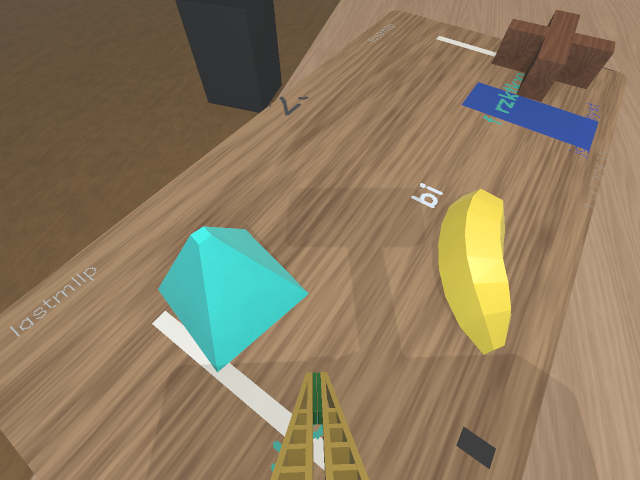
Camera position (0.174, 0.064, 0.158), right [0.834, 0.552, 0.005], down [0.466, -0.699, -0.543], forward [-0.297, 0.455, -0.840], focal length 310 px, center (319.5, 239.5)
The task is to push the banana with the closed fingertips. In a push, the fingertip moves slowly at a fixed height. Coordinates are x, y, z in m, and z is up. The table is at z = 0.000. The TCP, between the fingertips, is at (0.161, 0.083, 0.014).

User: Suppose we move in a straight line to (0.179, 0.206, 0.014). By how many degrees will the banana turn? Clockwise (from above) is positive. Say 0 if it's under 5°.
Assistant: 16
